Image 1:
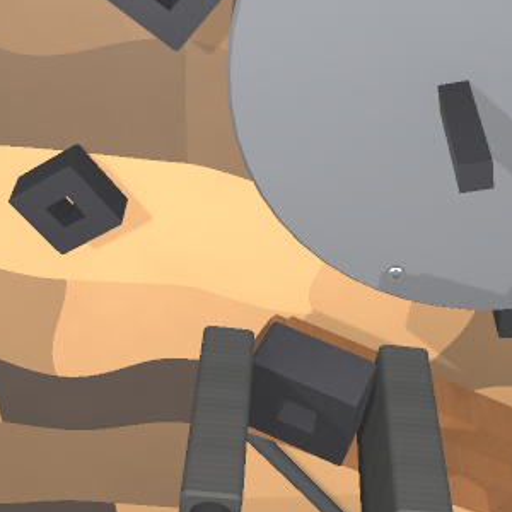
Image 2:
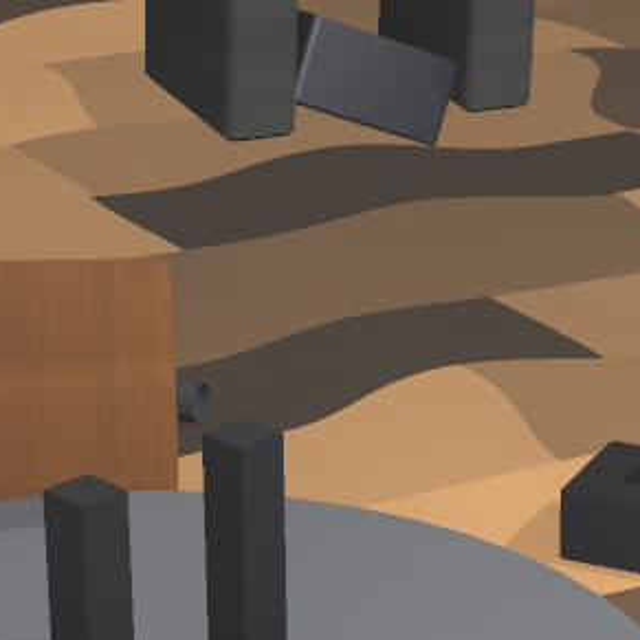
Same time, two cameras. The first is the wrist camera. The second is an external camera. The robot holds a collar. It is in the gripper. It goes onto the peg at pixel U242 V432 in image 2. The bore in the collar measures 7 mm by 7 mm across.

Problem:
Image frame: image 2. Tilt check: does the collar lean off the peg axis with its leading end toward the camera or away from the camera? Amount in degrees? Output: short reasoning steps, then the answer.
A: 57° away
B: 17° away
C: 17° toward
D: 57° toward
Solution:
If it were straight, the collar would be seen about 73° from end-on
It's seen about 90° from end-on
Its back end leans 90 - 73 = 17° away from the camera, so its leading end points toward the camera
So: C

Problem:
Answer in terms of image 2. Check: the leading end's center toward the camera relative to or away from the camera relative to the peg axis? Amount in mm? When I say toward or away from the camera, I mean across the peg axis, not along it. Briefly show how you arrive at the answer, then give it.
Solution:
Image 2: leading end at (325, 113), peg at (242, 432)
Image 1: leading end at (318, 373), peg at (475, 176)
Let g be the gap along the axis, d the offset away from image 2's camera, and s the offset to the right in image 2
s ≈ 9.9 mm
In image 2 it looks 36.4 mm out along the axis: 0.92 g + 0.38 d - 0.01 s = 36.4
In image 1 it looks -35.6 mm across the axis (right is positive): -0.8 d - 0.61 s = -35.6
Solving: g = 24.4 mm, d = 37.0 mm
So: away, 37.0 mm

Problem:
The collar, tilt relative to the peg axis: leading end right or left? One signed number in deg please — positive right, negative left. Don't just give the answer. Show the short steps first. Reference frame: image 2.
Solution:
Leading end at (325, 113)
10 mm back along its center line: (350, 28)
If it were straight, that would be at (324, 27)
The difference has a component of 25.7 px right
At about 8.79 px/mm, that's 25.7 / 8.79 = 2.9 mm
Its back end leans asin(2.9 / 10) = 17° that way, so its leading end points left
So: -17

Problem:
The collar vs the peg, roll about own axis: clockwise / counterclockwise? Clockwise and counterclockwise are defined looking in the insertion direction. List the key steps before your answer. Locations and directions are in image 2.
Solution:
Across its leading end, its midline runs from (251, 89) to (397, 136)
Matched to the peg, that would run from (267, 94) to (381, 131)
So it's rolled about 18° clockwise
So: clockwise

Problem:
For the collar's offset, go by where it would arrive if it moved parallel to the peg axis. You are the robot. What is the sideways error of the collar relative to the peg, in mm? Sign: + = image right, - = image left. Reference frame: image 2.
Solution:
+9.9 mm

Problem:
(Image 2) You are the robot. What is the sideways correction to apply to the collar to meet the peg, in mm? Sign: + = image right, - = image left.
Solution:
-9.9 mm

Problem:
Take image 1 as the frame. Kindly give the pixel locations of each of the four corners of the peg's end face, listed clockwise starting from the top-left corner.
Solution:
(457, 165), (492, 159), (493, 188), (459, 193)

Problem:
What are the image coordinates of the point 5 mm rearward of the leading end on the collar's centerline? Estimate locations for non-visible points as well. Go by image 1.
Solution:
(307, 394)

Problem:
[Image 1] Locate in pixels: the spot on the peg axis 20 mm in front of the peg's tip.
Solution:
(494, 246)

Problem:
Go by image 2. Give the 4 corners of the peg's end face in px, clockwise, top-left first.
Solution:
(201, 432), (244, 417), (283, 433), (241, 448)

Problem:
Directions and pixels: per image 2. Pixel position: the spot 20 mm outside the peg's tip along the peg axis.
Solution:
(238, 257)

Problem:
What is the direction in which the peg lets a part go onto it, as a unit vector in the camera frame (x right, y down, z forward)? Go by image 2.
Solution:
[-0.04, 0.87, 0.49]

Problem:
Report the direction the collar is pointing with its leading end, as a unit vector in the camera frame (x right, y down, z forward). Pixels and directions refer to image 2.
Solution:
[-0.29, 0.94, 0.16]

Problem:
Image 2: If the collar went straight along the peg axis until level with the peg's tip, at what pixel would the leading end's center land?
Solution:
(327, 311)

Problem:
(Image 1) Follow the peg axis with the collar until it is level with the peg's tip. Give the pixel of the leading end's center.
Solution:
(316, 285)
